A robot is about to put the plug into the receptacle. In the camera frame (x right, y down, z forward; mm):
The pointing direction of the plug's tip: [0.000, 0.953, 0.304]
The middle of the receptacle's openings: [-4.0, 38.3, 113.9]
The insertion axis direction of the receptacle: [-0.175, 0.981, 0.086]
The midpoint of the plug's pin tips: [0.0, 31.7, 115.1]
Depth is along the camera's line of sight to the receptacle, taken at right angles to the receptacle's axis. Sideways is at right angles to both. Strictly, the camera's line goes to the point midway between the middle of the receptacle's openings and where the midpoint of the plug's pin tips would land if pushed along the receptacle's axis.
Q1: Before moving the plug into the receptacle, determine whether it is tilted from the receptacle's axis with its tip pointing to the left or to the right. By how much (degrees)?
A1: Right, 9°
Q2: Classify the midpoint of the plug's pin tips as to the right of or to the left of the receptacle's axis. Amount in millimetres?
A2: Right, 2.7 mm
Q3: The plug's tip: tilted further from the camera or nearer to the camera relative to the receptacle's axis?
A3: Further
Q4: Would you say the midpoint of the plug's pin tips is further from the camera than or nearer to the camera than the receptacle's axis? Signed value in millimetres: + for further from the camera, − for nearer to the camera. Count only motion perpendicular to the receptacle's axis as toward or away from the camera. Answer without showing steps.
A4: +2.0
